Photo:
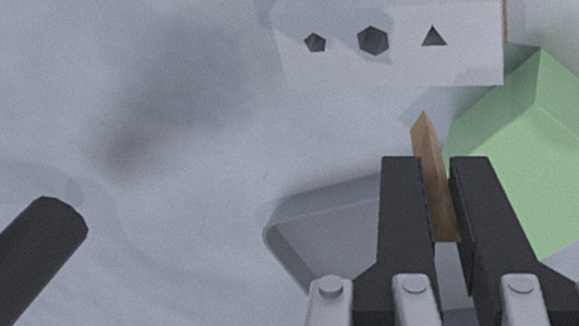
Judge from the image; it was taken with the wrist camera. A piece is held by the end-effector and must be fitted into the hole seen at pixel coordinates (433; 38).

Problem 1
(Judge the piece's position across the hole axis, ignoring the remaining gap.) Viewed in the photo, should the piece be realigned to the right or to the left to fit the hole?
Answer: Left

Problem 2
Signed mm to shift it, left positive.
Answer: 2 mm

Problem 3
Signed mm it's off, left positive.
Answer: -2 mm

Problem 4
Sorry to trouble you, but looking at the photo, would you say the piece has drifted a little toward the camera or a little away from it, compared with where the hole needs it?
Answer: away

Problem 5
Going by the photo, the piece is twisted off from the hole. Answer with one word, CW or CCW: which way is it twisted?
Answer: CW

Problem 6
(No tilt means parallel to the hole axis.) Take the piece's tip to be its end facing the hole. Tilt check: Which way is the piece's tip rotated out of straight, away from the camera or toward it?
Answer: The tip is rotated 15° away from the camera.

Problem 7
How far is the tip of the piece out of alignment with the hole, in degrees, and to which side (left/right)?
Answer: 9 degrees, left
